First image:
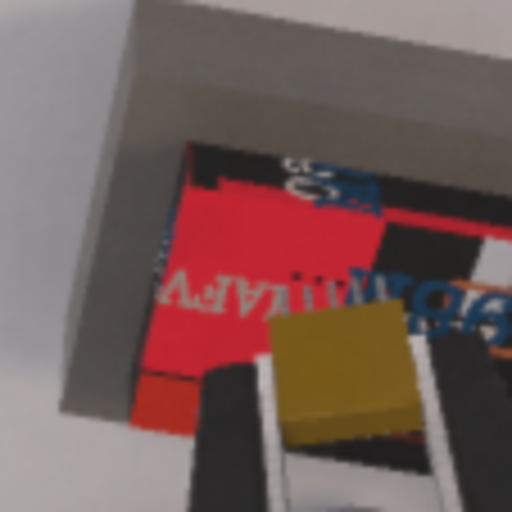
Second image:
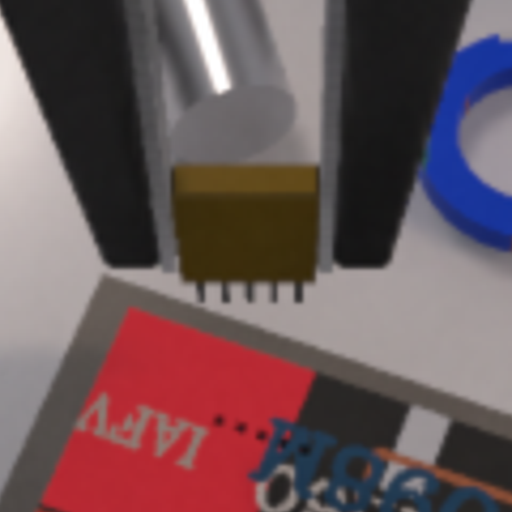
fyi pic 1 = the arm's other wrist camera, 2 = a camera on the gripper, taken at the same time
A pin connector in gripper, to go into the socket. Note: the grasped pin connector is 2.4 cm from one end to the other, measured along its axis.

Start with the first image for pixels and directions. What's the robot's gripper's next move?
Turn the pin connector 21° clockwise, as seen from its tail end. Move the pin connector 1.0 mm right and 9.6 mm farther from the camera. Then push it straight in.
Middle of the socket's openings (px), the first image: [340, 284]
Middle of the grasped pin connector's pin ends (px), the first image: [331, 285]
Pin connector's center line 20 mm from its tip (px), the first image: [348, 400]
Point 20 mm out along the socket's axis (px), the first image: [356, 389]
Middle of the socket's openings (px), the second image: [261, 435]
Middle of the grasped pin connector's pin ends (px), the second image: [250, 299]
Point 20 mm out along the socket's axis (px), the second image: [259, 357]
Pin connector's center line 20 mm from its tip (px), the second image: [246, 201]
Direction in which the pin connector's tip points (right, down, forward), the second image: [0.00, 0.30, 0.95]
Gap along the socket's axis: 13.9 mm
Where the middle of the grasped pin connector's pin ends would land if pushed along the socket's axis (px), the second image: [252, 357]
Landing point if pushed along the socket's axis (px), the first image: [320, 216]
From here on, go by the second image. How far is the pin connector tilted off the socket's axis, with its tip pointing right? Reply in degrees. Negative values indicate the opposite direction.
0
